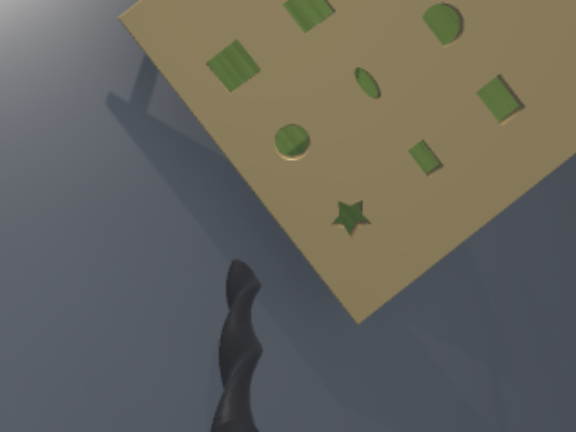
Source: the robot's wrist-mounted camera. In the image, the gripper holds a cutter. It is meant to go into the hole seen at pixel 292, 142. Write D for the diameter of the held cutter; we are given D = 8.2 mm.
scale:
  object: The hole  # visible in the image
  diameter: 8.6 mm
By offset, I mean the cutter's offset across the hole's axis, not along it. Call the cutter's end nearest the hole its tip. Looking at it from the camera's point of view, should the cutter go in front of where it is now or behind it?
front

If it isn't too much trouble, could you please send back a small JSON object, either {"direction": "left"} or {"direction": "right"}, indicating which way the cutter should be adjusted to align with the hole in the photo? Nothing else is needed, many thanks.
{"direction": "right"}

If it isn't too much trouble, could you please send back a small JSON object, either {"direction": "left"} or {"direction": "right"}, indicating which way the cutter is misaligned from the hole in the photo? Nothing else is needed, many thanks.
{"direction": "left"}

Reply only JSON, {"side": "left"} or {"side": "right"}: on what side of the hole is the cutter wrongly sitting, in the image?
{"side": "left"}

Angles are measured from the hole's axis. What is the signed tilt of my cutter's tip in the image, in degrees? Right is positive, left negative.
2°

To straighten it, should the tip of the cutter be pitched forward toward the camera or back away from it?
The tip should be pitched back away from the camera.

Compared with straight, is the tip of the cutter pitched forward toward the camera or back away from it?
The tip is pitched forward toward the camera.
